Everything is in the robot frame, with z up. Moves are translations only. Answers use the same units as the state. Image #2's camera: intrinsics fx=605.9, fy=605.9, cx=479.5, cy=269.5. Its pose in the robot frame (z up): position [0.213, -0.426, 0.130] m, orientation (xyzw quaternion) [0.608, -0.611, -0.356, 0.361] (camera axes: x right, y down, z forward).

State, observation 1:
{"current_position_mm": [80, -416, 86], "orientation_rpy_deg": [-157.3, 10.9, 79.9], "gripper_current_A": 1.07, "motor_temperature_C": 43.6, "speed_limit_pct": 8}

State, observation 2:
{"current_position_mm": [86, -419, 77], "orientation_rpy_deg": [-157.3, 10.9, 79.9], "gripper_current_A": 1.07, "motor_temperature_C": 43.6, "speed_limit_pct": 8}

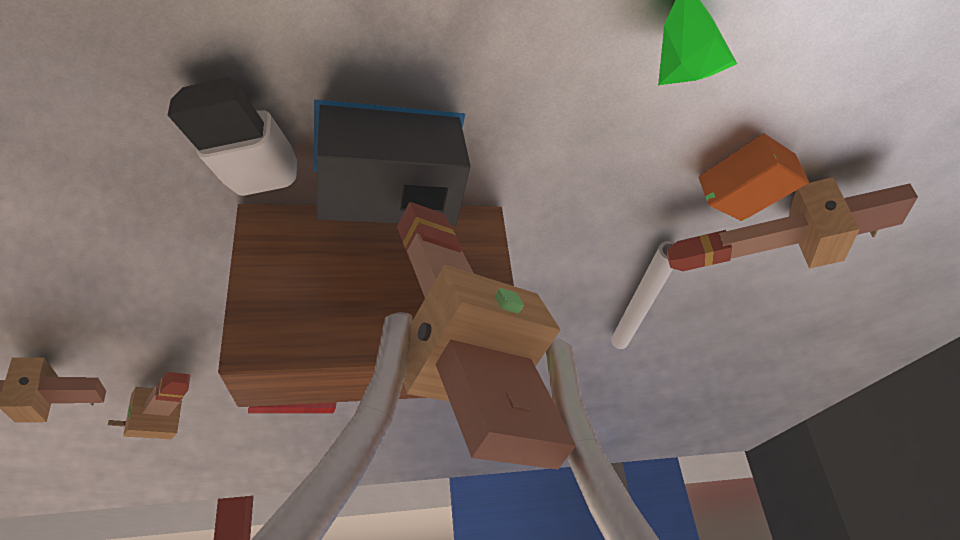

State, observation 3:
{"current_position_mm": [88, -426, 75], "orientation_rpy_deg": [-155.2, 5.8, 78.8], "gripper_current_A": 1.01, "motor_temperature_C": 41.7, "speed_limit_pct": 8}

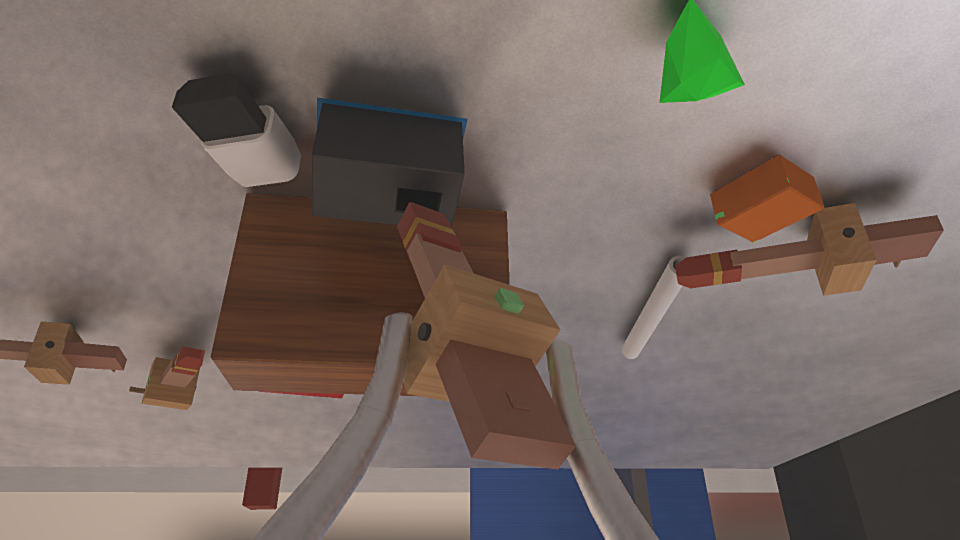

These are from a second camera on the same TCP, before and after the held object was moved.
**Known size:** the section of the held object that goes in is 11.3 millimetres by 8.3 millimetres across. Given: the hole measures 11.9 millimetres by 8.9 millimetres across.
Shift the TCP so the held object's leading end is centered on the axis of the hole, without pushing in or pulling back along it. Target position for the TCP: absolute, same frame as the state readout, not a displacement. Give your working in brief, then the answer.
Now at [88, -426, 75]
Move by [2, 0, 0]
x: 88 + 2 = 90
y: -426 + 0 = -426
z: 75 + 0 = 75
Answer: [90, -426, 75]
